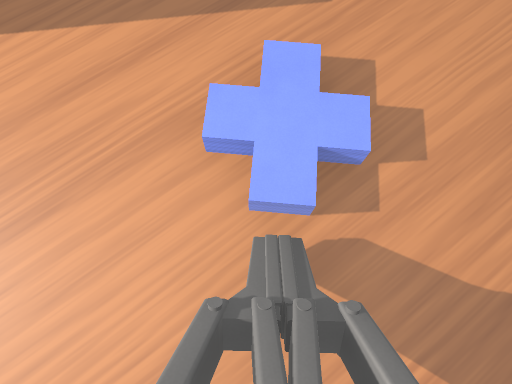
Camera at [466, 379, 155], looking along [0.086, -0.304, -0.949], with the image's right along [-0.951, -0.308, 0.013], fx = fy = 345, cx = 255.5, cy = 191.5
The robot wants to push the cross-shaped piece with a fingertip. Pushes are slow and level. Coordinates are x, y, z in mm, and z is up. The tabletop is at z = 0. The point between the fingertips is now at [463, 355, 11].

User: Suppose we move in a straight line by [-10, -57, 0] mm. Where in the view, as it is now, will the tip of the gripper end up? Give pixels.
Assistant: [331, 141]

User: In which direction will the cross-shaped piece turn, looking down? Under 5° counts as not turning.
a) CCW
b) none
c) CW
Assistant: a
